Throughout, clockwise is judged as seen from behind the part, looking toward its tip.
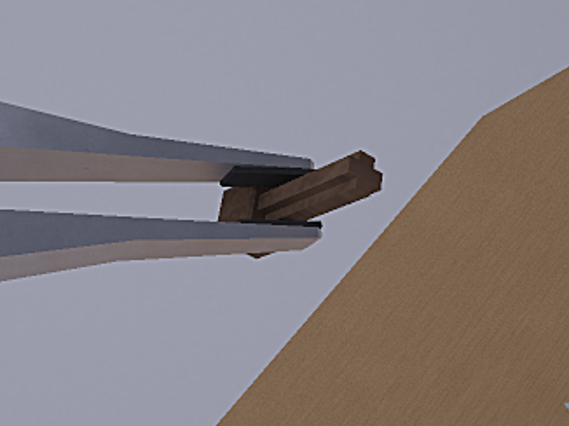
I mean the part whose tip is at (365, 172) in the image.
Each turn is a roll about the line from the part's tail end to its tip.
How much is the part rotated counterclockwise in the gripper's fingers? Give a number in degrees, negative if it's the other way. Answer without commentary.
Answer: 17.4
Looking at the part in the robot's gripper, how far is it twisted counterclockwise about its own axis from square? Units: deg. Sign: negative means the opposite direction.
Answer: 17.4
